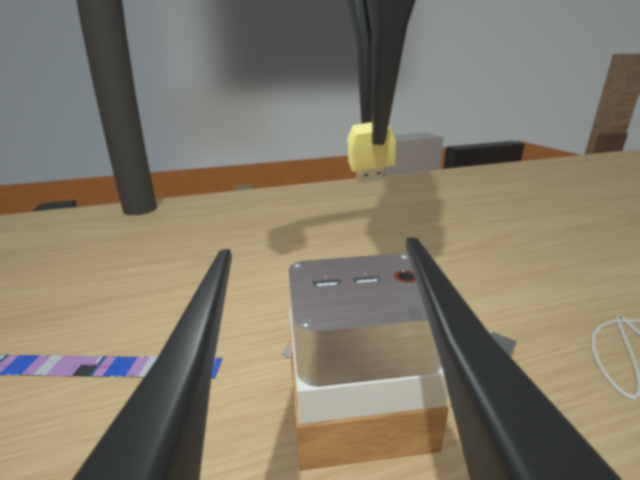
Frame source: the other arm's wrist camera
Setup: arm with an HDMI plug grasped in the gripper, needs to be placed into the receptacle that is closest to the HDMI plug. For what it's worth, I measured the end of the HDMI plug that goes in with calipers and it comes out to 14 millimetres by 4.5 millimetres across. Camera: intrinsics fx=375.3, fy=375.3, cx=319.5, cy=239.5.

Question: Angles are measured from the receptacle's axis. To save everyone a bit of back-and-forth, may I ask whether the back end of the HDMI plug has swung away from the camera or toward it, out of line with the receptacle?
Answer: Toward

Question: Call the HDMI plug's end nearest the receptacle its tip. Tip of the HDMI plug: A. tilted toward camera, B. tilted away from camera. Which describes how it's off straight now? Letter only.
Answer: B

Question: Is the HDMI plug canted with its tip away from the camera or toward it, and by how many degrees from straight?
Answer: Tip away from the camera, 19°
